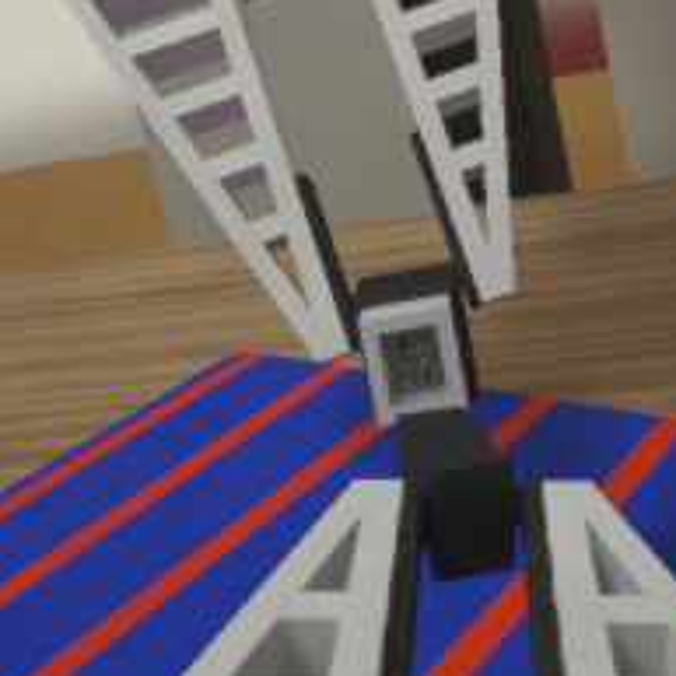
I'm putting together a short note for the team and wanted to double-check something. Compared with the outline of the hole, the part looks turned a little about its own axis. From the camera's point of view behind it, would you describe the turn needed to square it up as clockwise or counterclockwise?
Counterclockwise

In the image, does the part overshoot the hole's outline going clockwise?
Yes.

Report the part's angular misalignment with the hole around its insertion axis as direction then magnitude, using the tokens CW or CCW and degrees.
CW 9.0

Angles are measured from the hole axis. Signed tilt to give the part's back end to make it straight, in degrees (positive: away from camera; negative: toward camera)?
-3.4°

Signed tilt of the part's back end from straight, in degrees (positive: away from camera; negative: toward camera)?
+3.4°

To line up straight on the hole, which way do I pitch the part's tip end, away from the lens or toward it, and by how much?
Away from the lens, 3.4°

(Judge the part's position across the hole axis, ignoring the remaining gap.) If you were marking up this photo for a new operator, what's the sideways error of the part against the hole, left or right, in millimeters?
Right, 2.9 mm

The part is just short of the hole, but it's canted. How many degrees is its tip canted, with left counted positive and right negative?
+17.3°

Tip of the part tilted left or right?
Left

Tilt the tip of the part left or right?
Right

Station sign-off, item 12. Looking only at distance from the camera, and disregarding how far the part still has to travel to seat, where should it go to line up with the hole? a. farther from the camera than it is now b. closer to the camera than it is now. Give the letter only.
b

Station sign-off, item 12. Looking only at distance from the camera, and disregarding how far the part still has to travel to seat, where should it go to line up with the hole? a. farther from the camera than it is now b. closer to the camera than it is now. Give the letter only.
b
